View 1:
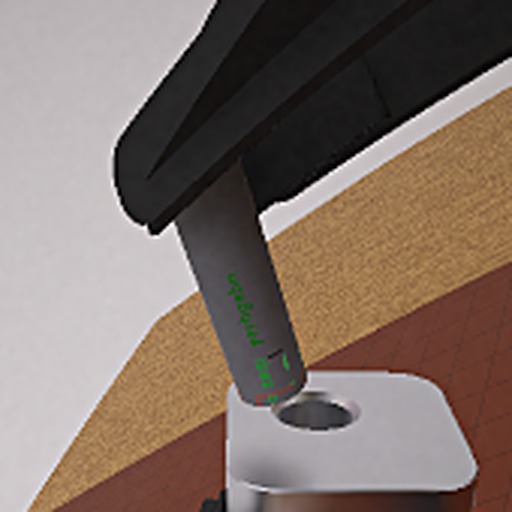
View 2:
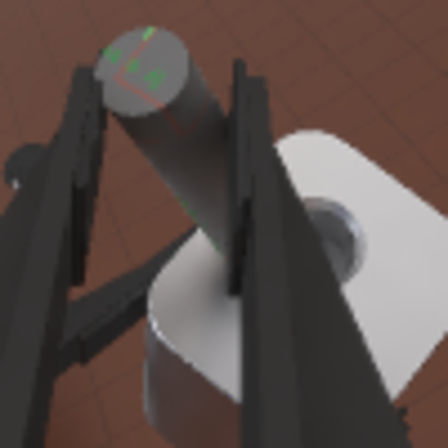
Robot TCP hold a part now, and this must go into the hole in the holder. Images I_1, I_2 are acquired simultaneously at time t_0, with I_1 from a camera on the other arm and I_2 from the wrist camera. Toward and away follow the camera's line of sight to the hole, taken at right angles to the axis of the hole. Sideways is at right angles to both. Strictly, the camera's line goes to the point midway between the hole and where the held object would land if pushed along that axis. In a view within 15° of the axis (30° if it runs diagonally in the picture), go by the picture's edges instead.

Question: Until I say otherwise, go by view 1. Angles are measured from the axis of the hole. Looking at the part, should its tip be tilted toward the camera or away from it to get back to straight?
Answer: toward
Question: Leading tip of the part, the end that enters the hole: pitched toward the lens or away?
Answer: Away
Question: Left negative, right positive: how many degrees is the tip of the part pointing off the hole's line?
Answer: 15.0°
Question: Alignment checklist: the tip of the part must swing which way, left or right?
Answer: left
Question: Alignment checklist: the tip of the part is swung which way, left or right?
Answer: right
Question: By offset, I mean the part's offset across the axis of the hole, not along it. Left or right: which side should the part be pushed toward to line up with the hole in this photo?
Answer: right
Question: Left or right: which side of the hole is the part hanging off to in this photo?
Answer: left
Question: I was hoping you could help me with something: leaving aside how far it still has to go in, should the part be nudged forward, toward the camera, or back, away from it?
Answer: back
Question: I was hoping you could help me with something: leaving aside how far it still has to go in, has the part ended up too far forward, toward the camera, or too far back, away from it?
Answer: forward
